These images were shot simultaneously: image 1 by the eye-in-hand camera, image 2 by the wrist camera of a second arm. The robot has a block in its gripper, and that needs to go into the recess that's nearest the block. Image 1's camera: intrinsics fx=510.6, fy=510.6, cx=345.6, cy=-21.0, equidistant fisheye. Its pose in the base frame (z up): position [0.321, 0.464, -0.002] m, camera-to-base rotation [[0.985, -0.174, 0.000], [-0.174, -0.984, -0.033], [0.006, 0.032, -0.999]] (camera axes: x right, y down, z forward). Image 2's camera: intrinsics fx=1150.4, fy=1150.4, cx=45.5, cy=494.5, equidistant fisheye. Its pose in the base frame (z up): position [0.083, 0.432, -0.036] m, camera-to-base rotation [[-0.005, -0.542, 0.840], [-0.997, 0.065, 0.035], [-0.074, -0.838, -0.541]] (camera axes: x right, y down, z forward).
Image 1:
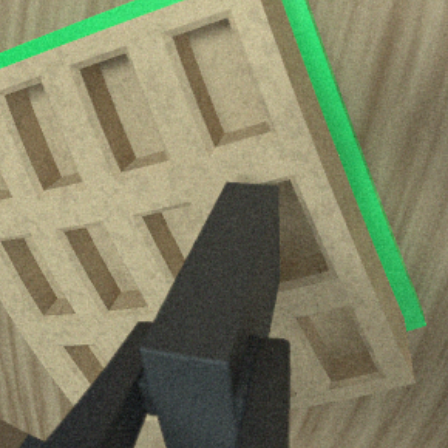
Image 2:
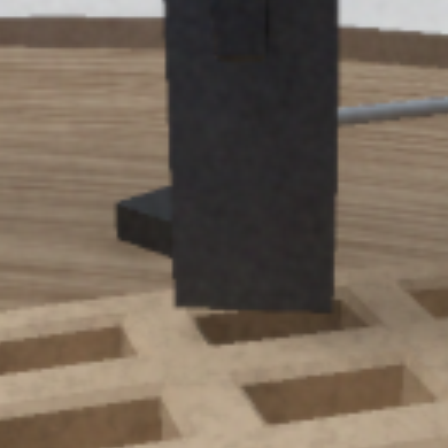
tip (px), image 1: (254, 231)
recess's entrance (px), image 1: (282, 237)
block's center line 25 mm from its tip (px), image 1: (237, 283)
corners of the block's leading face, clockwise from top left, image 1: (226, 181), (278, 184), (280, 277), (232, 273)
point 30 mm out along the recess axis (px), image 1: (269, 300)
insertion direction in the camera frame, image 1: [-0.01, -0.03, 1.00]
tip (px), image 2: (254, 296)
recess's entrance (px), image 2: (282, 314)
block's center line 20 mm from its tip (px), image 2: (254, 198)
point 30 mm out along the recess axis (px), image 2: (284, 170)
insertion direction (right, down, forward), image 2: [0.07, 0.84, 0.54]
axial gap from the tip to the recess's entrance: 6.6 mm
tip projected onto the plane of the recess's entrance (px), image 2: (254, 327)
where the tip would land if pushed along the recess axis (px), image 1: (257, 220)
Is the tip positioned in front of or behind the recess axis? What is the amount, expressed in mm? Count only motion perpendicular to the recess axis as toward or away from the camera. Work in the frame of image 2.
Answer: in front, 6.8 mm
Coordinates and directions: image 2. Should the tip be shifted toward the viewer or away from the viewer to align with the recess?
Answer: away
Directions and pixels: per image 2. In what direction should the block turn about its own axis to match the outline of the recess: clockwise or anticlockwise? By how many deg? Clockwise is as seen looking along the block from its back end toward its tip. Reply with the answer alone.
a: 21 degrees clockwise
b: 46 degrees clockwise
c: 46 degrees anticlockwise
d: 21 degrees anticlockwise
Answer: d
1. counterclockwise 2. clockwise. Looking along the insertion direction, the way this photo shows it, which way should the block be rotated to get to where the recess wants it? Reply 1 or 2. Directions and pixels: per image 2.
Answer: 1
